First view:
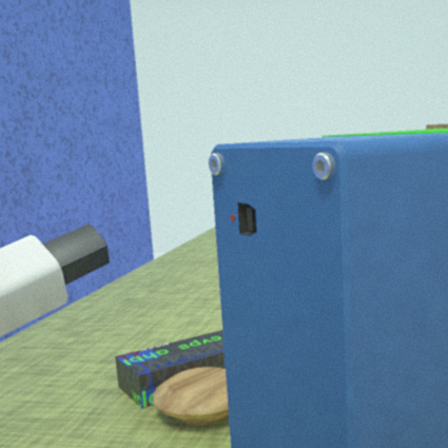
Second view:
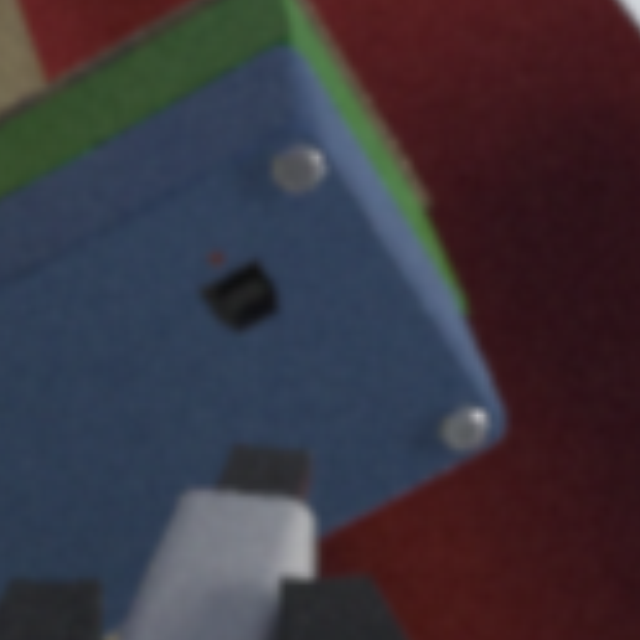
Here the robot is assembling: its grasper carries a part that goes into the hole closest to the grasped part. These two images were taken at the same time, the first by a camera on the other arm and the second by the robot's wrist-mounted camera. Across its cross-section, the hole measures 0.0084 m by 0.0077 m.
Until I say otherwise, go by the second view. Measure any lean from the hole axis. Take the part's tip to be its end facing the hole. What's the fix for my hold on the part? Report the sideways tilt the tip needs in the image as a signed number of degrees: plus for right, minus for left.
-15°

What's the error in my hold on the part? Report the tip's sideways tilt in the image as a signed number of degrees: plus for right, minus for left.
15°

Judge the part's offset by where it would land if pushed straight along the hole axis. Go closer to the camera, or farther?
Closer.

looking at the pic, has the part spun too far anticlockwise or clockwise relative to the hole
clockwise

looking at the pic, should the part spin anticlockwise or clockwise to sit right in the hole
anticlockwise

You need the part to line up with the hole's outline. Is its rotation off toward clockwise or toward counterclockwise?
It's off toward clockwise.

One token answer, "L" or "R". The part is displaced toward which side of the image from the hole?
R

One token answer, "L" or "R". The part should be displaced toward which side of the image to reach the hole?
L

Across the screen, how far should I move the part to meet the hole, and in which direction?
2 mm to the left

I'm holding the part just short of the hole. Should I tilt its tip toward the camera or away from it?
Away from the camera.
